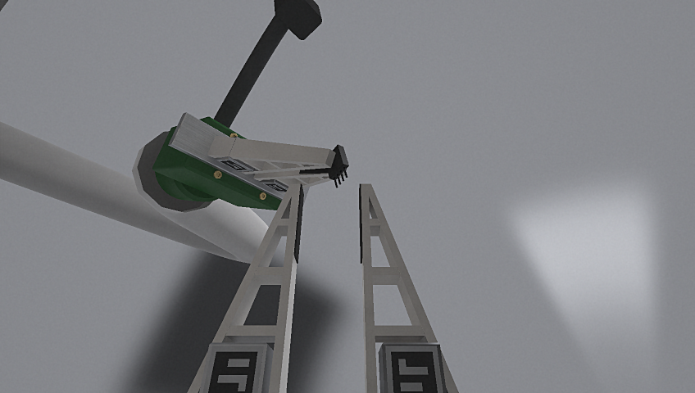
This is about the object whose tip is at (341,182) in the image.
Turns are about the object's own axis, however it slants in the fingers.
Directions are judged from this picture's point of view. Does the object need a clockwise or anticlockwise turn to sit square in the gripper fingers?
Clockwise
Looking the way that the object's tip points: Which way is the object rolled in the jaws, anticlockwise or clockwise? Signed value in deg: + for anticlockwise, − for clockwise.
-12
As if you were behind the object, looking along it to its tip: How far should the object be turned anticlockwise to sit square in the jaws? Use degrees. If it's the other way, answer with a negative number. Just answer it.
12
